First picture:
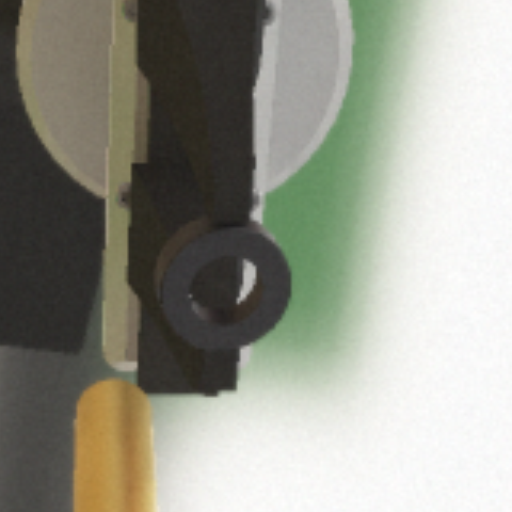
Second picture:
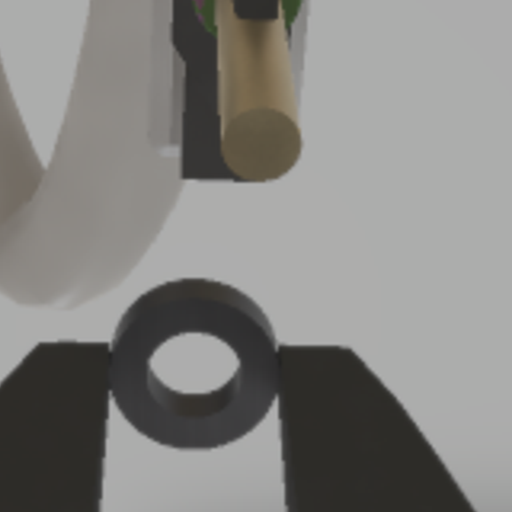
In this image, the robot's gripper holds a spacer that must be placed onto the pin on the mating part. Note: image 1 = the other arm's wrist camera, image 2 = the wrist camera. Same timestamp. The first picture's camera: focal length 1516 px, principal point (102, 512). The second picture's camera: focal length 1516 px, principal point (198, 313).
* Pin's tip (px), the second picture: (261, 145)

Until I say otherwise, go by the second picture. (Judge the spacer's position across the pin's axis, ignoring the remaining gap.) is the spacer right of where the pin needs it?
no
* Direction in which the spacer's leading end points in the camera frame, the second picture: [0.00, -0.42, 0.91]
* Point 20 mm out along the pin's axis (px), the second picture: (268, 224)
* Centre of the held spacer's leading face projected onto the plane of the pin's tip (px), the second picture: (194, 257)
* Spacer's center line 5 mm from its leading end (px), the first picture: (220, 276)
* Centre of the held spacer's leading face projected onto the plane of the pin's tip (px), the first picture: (238, 361)
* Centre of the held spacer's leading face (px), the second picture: (194, 353)
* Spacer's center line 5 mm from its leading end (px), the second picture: (194, 374)

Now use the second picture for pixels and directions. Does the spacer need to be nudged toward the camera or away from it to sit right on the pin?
Toward it

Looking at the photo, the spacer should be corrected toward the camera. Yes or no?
Yes
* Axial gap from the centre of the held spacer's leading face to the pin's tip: 21.6 mm

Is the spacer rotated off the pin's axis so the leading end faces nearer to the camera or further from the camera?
Further

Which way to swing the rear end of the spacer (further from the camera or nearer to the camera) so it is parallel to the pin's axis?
Further
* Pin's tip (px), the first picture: (114, 413)
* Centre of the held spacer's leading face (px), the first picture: (226, 291)

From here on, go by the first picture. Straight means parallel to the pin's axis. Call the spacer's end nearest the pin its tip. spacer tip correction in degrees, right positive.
-6
